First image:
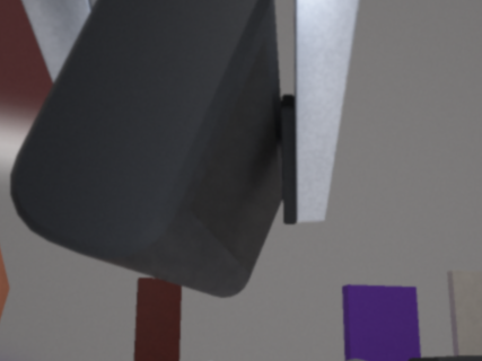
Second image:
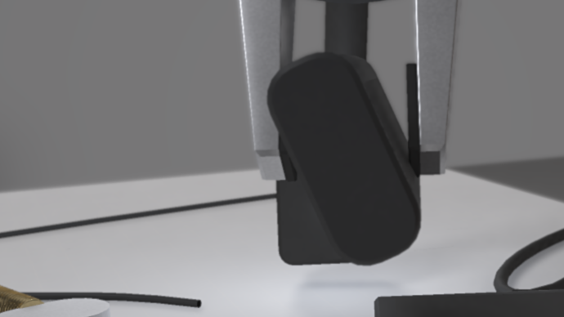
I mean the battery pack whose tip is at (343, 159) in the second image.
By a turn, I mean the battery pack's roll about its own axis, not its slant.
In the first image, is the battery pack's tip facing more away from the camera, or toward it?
away
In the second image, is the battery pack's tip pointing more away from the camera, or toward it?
toward
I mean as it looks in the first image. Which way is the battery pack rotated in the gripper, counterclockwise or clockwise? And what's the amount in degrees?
22.7° clockwise
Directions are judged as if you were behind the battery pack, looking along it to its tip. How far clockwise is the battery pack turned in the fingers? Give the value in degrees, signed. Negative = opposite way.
22.7
